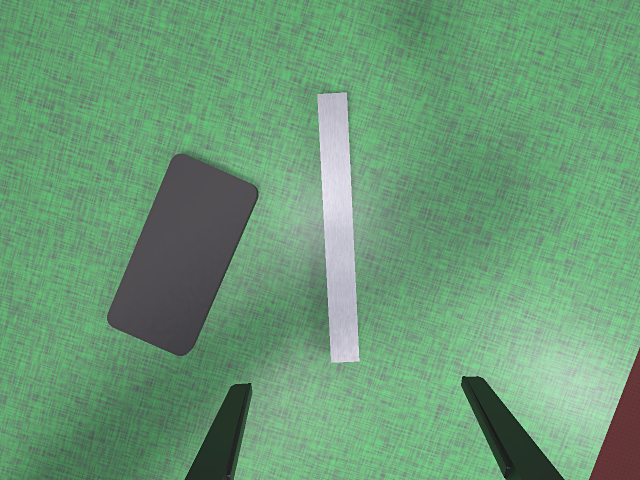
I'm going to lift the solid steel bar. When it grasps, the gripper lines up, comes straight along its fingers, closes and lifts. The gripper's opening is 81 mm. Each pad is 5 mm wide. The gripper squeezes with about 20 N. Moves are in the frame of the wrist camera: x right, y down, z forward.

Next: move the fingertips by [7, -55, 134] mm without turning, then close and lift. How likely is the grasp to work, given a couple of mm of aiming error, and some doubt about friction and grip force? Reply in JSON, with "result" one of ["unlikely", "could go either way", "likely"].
{"result": "likely"}

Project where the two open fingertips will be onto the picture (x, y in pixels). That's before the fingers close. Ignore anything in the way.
[294, 242] and [401, 238]

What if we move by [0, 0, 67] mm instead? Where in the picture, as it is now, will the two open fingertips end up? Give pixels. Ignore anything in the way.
[274, 339] and [415, 334]

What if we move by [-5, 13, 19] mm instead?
[249, 398] and [433, 393]

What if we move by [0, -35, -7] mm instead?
[248, 301] and [469, 293]

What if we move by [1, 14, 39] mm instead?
[269, 382] and [433, 377]
